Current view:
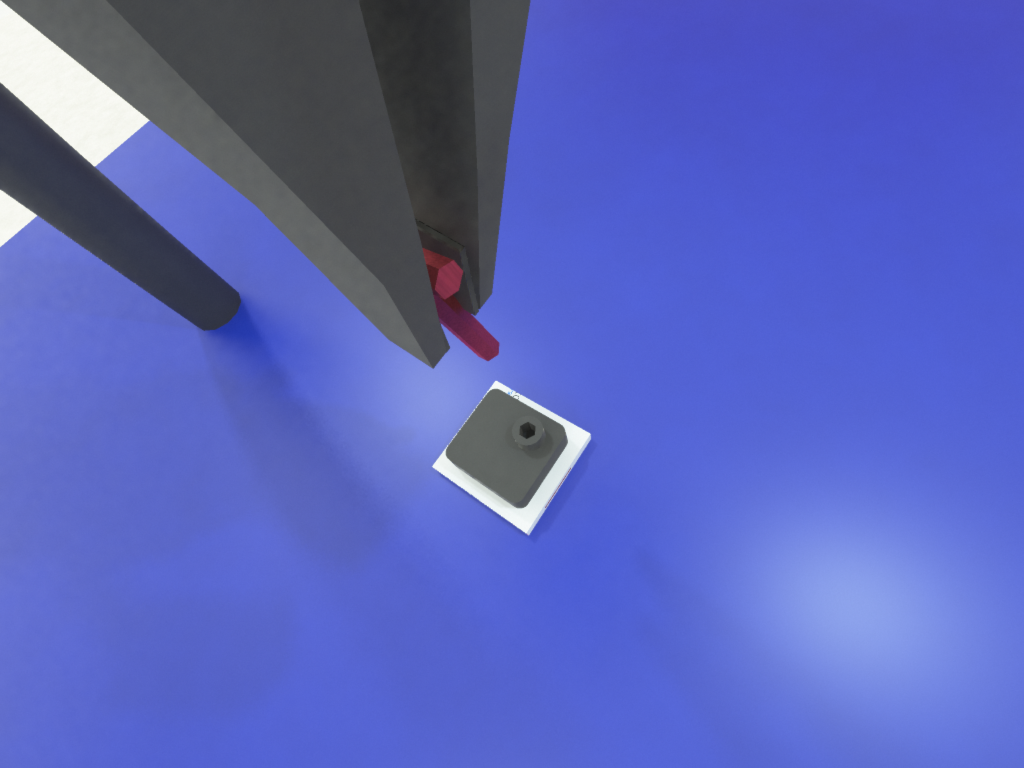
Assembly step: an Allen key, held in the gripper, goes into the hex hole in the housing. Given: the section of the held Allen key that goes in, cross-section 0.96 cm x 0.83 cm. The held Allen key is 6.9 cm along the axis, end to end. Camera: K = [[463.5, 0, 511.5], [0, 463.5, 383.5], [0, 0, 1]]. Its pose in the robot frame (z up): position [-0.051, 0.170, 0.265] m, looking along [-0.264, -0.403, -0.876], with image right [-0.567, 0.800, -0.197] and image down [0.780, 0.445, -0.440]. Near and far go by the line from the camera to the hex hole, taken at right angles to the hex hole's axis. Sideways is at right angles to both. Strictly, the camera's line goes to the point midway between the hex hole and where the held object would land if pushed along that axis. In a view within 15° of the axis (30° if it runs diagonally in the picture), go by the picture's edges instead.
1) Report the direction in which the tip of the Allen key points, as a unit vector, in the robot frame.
[-0.18, 0.09, -0.98]
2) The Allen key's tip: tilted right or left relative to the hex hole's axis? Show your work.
Tip at (489, 350)
30 mm back along its center line: (451, 314)
If it were straight, that would be at (467, 304)
The difference has a component of 18.8 px left
At about 3.07 px/mm, that's 18.8 / 3.07 = 6.1 mm
Its back end leans asin(6.1 / 30) = 12° that way, so its tip points right
So: Right
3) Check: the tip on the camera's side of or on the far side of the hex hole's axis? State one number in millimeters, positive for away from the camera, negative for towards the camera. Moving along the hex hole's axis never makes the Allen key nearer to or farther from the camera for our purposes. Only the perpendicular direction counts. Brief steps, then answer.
Tip at (489, 350), hex hole at (527, 430)
Gap along the axis ≈ 84.3 mm
Pushed straight in, it lands at (526, 428)
Its miss has a component of 1.6 px away from the camera
Scale that way ≈ 1.71 px/mm
Offset = 1.6 / 1.71 = 0.9 mm
So: 0.9
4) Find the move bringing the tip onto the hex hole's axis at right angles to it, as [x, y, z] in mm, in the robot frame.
[0.6, 0.7, 0.0]
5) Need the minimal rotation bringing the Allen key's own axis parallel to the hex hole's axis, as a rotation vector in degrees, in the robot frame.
[-5, -10, 0]
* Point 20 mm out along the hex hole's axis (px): (520, 416)
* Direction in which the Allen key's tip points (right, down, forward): [0.37, 0.33, 0.87]
